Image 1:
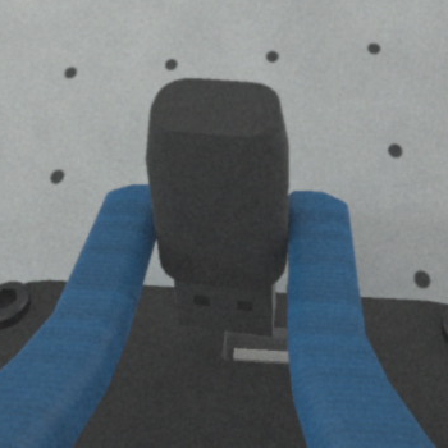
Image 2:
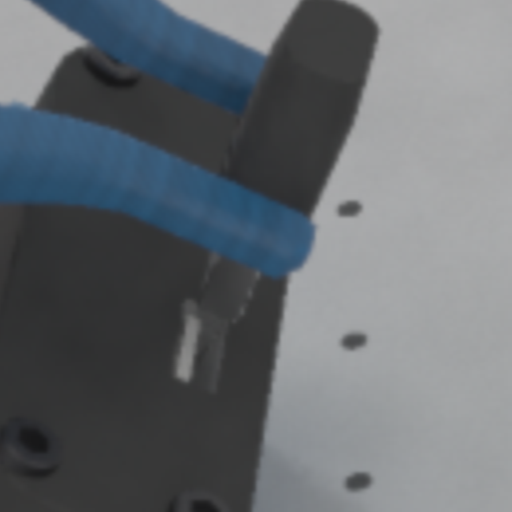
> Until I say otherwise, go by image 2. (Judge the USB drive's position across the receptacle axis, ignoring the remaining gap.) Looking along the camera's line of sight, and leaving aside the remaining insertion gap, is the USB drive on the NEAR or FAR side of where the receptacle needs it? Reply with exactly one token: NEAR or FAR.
FAR
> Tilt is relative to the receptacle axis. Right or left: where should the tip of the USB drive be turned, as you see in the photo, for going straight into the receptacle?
left
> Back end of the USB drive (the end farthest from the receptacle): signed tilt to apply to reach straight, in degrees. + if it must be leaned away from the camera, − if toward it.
2°
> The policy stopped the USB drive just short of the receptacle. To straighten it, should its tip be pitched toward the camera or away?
Its tip should be pitched toward the camera.
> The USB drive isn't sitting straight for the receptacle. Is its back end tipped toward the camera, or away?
Toward
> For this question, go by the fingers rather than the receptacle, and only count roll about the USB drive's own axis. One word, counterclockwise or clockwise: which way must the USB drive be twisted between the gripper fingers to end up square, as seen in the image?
counterclockwise
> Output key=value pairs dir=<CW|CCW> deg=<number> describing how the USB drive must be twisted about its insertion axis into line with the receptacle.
dir=CCW deg=4
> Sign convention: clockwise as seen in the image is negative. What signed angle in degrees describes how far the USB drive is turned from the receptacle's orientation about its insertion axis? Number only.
-4
